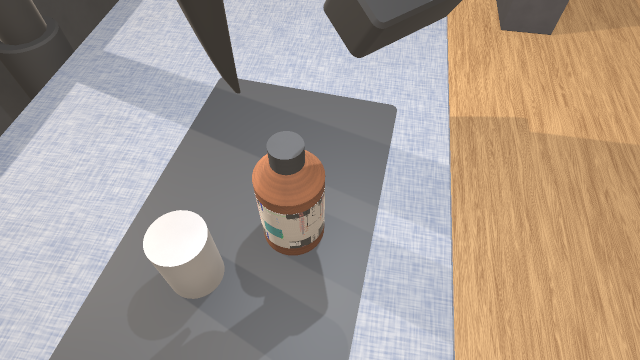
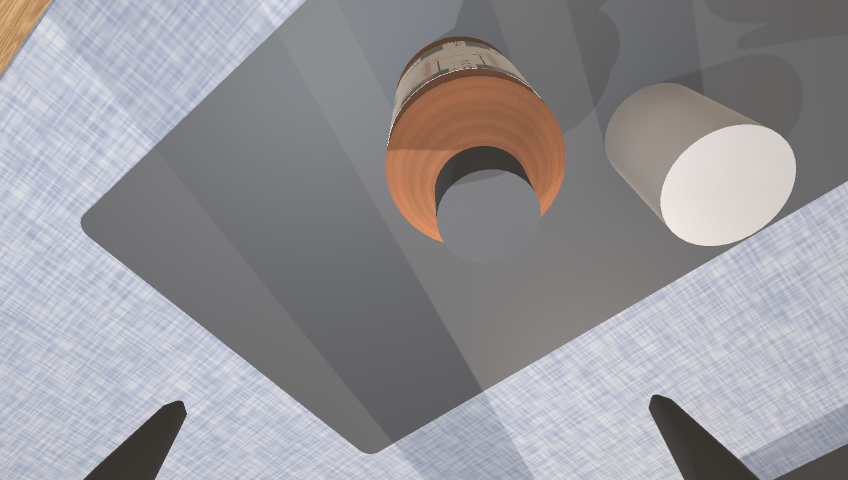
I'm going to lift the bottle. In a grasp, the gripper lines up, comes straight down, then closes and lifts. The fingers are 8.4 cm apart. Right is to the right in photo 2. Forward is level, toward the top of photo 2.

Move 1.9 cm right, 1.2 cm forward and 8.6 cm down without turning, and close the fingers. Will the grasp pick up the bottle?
Yes

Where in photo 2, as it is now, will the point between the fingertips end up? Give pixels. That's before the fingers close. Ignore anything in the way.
(477, 170)

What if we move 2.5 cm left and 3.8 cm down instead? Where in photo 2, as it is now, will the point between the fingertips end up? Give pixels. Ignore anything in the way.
(315, 287)

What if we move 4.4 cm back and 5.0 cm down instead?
(418, 387)

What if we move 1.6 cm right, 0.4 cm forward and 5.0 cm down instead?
(478, 249)

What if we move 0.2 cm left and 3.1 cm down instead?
(411, 304)

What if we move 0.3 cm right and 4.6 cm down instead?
(430, 270)
